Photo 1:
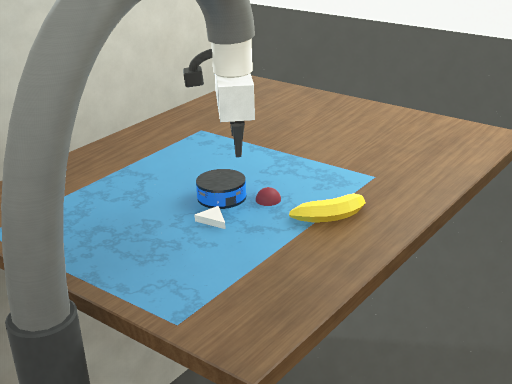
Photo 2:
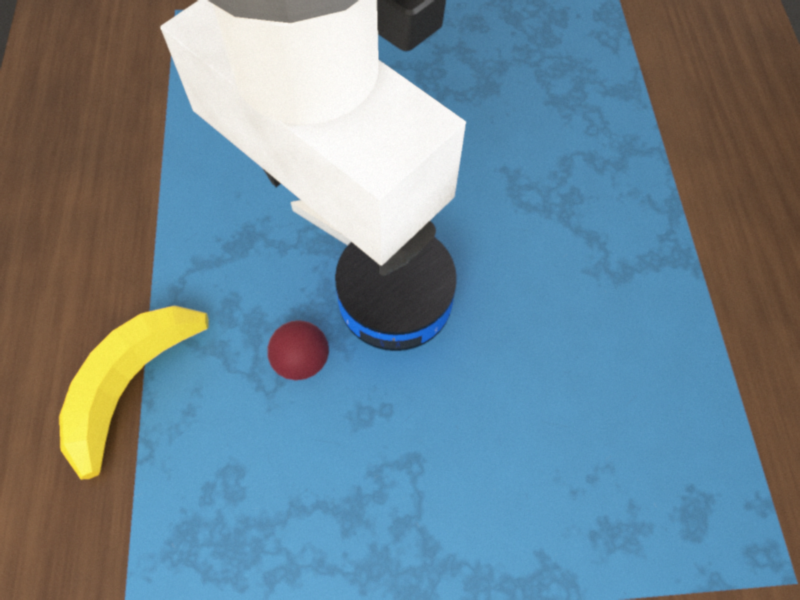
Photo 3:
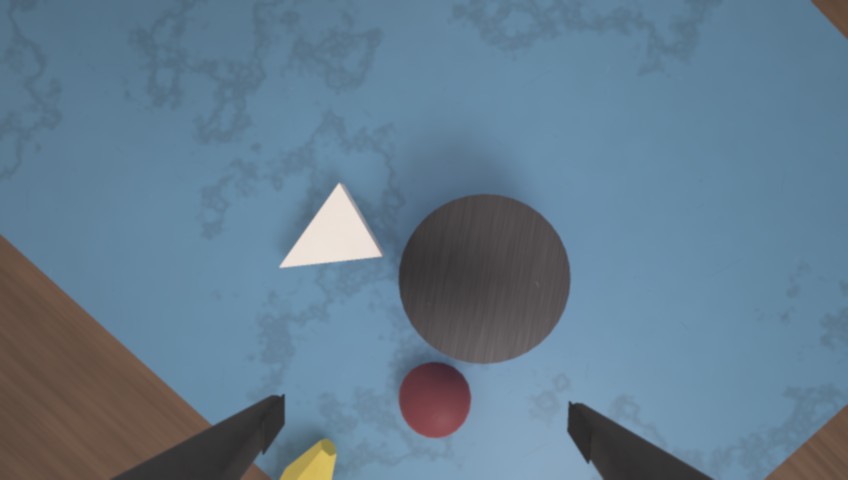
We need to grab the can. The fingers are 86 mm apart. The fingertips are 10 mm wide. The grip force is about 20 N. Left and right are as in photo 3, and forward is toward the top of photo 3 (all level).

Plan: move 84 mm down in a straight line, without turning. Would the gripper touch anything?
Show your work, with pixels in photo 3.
Path of the gripper's tip: [425, 412] to [427, 327]
Height above the table: 107 mm to 23 mm
After 73 mm, a finger hits the can at [513, 326].
Answer: Yes
